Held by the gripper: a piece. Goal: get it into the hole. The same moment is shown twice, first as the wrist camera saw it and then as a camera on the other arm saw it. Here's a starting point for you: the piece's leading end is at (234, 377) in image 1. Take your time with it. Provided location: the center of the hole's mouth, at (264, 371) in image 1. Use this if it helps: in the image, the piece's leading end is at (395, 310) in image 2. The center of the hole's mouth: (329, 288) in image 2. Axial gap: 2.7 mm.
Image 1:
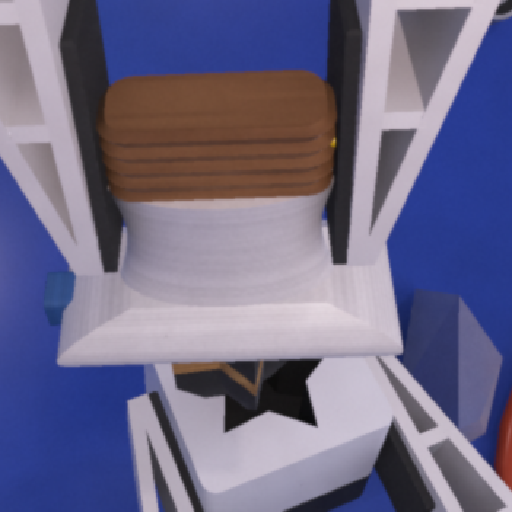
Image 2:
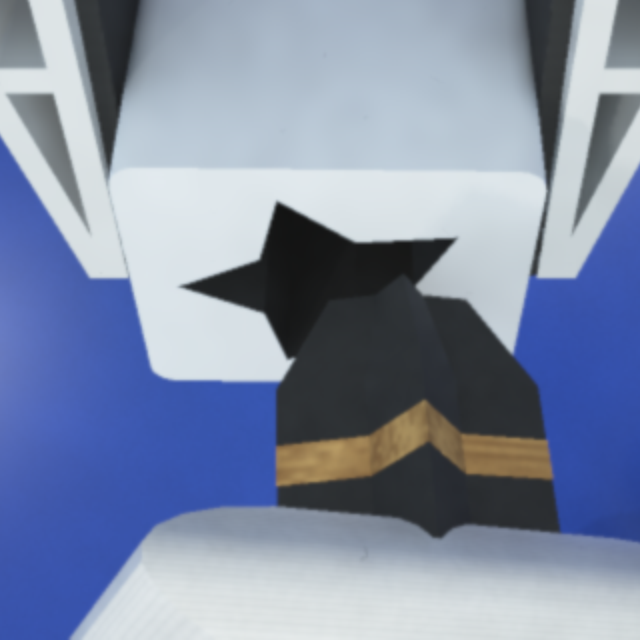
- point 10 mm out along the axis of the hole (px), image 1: (267, 346)
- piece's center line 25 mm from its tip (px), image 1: (229, 306)
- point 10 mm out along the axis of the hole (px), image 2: (327, 377)
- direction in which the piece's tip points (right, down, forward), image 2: [-0.06, -0.80, 0.59]
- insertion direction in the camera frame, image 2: [0.00, -0.78, 0.63]
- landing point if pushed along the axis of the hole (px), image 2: (395, 287)
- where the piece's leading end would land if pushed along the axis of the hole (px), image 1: (234, 383)
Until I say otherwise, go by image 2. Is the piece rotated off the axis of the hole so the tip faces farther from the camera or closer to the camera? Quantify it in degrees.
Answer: 2.8 deg closer
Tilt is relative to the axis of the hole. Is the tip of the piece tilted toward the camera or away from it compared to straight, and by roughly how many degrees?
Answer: Toward the camera, 2.8°
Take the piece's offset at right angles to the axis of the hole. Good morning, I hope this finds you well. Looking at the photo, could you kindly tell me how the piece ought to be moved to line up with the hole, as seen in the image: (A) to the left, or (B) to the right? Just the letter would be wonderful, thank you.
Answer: A
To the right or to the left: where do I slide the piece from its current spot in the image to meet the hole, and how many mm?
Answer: To the left, 6.6 mm
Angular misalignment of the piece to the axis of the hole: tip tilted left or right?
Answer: left
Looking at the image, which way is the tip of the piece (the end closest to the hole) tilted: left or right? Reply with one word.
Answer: left
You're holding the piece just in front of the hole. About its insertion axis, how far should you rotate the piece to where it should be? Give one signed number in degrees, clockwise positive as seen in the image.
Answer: -21.8°
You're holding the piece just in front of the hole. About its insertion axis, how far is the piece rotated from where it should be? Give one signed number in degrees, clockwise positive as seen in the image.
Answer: +21.8°
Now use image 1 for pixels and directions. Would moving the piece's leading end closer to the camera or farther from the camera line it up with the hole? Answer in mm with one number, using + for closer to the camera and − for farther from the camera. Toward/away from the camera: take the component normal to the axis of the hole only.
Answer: -3.5
